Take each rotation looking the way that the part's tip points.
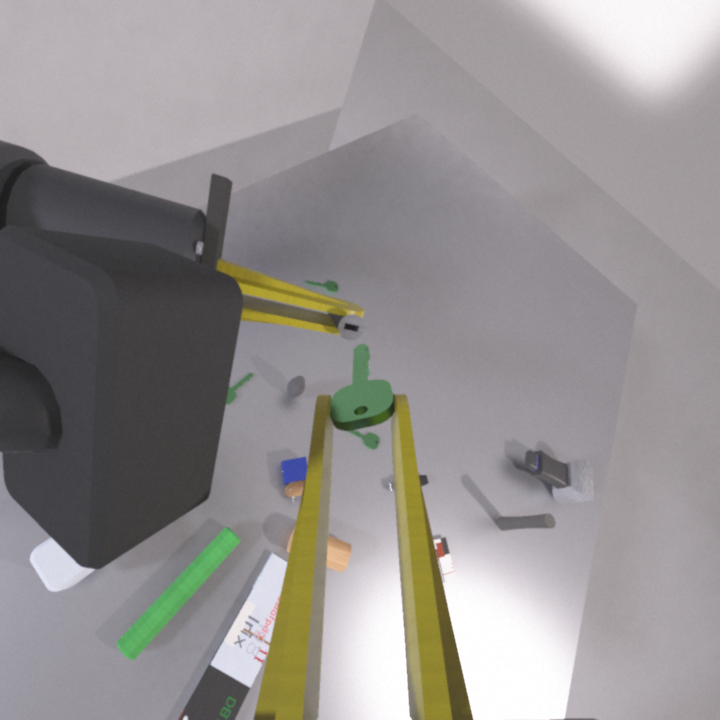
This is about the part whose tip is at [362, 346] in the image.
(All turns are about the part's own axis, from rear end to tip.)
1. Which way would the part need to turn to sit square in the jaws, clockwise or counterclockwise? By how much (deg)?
clockwise, 15 deg
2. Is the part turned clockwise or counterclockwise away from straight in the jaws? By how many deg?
counterclockwise, 15 deg
